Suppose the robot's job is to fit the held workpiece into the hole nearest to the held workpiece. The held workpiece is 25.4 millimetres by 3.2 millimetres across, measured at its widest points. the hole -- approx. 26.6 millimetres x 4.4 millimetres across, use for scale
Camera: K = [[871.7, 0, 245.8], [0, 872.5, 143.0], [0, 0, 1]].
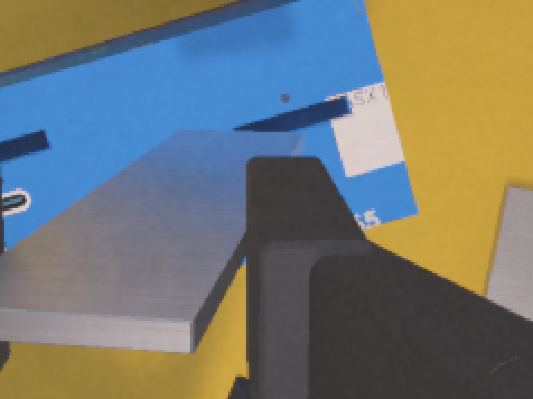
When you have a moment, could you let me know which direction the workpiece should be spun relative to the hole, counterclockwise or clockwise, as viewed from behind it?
Counterclockwise
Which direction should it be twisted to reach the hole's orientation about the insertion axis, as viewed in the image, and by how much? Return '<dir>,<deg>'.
counterclockwise,16.1
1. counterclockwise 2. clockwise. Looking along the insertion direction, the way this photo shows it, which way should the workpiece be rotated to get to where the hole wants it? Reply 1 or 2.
1
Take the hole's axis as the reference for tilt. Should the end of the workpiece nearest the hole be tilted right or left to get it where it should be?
left
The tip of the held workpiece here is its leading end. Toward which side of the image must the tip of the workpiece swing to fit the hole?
Left
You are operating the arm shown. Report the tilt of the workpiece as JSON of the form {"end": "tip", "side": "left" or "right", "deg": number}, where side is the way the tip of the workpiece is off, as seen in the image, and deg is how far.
{"end": "tip", "side": "right", "deg": 11.4}
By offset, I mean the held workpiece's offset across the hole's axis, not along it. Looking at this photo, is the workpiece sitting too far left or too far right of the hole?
It's sitting too far left.
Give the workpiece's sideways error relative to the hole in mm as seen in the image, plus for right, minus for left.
-12.2 mm
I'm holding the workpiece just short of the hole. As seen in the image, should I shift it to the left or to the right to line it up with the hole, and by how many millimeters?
To the right, 12.2 mm
